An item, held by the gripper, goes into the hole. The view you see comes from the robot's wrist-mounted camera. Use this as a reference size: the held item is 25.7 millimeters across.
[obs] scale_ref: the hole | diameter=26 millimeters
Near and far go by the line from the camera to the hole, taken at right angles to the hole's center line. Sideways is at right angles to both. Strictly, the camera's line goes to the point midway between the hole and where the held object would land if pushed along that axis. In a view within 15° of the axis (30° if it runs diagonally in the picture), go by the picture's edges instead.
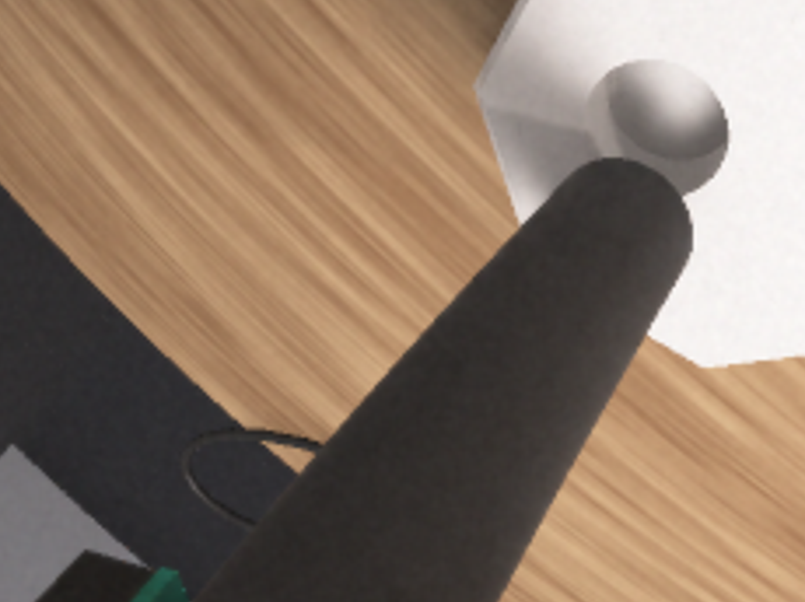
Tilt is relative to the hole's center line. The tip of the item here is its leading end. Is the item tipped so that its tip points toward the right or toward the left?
Its tip points toward the right.
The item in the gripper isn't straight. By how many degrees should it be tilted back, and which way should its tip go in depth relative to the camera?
2.2°, tip toward the camera
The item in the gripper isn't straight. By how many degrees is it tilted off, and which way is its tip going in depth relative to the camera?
2.2°, tip away from the camera
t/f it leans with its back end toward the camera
true
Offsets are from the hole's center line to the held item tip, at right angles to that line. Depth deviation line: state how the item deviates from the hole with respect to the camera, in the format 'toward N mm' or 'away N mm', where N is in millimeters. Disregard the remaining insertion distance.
away 16 mm
